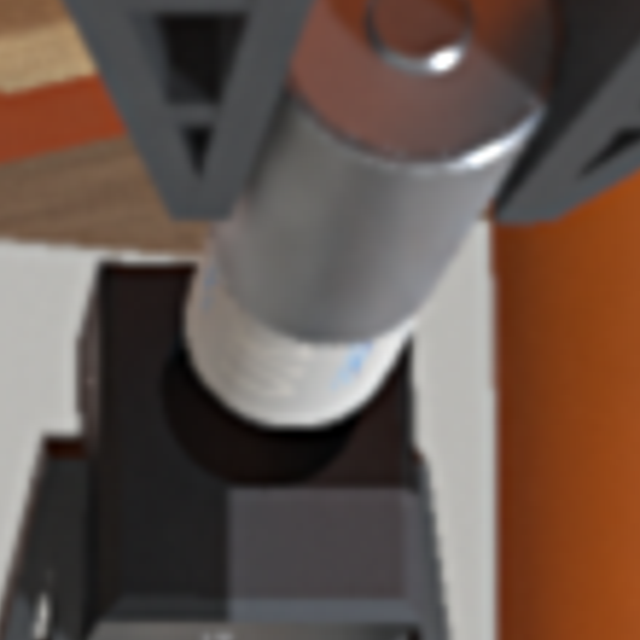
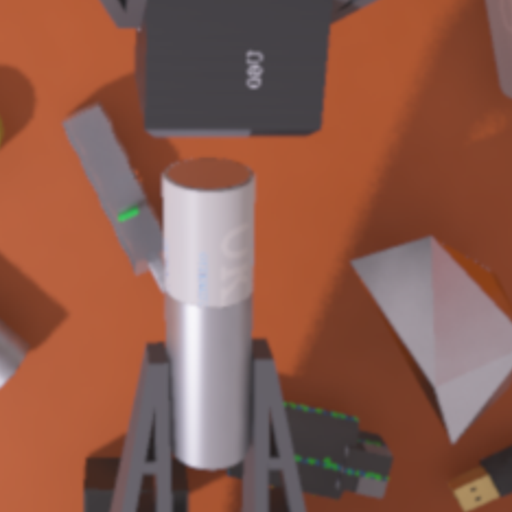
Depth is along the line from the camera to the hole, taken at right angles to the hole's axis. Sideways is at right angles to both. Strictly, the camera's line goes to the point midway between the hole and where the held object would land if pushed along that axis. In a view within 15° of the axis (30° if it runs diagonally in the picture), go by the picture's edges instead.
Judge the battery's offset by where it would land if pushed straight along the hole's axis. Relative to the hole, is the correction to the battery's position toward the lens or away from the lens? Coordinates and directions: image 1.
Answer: Toward the lens
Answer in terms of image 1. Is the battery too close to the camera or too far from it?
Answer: Too far
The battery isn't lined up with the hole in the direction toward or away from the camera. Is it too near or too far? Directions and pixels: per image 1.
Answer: Too far
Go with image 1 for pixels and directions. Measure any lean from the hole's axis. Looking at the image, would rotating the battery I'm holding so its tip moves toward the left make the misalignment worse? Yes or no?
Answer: No
